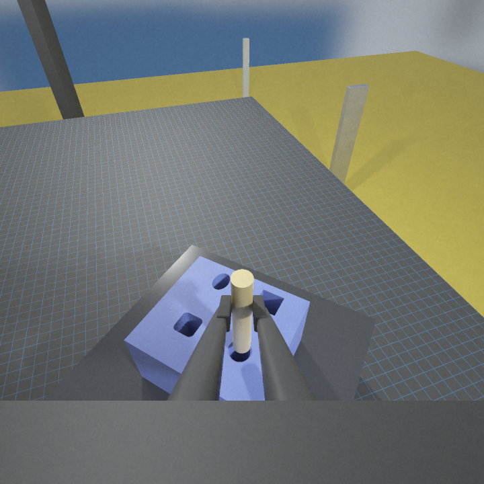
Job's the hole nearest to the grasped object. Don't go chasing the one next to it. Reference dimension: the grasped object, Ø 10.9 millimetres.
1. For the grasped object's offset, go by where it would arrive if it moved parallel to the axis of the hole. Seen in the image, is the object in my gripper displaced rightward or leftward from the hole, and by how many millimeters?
Rightward, 1.3 mm
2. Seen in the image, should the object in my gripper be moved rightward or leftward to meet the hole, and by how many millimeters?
Leftward, 1.3 mm
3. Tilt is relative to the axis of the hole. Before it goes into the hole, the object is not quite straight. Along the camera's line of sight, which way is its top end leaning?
Toward the camera
